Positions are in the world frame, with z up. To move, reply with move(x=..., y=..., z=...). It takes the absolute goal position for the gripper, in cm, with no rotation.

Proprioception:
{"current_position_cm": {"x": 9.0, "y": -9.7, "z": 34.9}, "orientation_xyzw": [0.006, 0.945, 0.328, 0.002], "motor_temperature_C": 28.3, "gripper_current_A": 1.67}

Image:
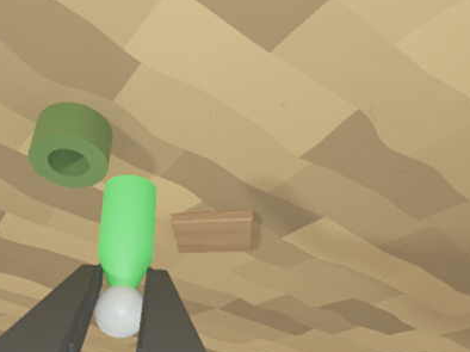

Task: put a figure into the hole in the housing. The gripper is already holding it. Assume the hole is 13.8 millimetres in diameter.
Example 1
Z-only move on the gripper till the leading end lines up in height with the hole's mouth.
move(x=9.0, y=-9.7, z=32.3)
